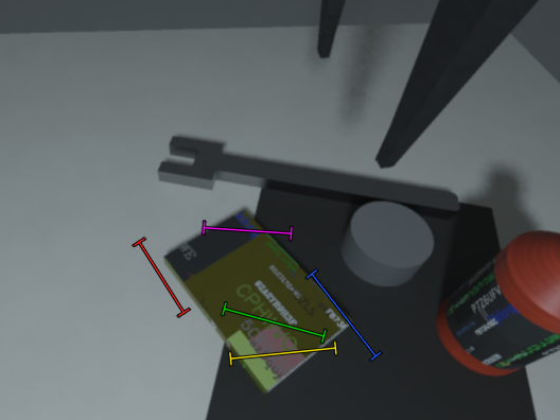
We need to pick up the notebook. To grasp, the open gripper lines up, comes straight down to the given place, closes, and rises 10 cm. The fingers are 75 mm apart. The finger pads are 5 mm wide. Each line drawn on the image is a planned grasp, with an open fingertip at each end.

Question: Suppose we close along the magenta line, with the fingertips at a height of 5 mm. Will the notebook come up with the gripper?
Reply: No
